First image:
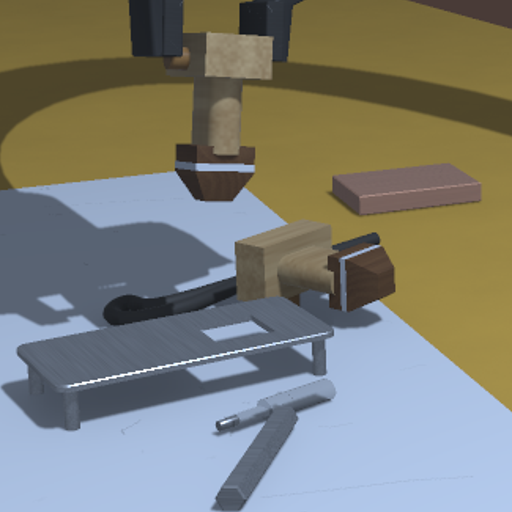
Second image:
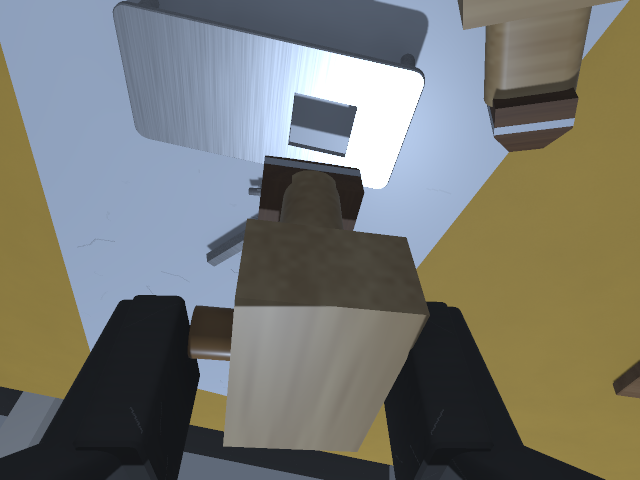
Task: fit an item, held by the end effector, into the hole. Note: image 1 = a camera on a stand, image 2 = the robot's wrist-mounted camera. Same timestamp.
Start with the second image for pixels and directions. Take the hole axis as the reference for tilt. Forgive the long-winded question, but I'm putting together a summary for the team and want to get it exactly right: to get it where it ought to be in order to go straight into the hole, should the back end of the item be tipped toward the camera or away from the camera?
Away
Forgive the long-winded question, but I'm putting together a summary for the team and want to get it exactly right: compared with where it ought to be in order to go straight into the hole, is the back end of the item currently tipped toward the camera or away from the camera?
Toward
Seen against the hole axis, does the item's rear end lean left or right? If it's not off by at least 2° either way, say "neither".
Right
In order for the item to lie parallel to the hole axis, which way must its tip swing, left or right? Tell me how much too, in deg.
8° right
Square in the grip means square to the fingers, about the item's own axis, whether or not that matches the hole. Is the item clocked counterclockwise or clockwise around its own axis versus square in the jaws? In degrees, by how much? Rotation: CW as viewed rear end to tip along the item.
7° clockwise
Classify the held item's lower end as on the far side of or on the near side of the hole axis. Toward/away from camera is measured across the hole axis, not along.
Near side
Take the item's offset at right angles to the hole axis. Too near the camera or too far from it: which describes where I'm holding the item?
Too near the camera.
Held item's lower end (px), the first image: (213, 200)
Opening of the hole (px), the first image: (234, 328)
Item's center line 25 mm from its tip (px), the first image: (215, 134)
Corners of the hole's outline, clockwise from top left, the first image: (194, 326), (251, 315), (275, 331), (217, 342)
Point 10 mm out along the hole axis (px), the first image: (233, 303)
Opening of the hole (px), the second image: (321, 126)
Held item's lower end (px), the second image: (305, 177)
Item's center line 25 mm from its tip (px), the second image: (306, 238)
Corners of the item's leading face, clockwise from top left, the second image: (288, 157), (327, 163), (320, 196), (283, 191)
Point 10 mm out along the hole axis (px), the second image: (317, 142)
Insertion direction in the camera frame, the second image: [0.14, -0.74, 0.66]
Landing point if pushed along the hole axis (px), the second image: (328, 90)
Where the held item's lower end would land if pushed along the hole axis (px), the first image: (219, 318)
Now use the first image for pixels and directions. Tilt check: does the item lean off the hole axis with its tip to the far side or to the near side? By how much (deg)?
12° to the near side
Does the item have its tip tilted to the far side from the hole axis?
No
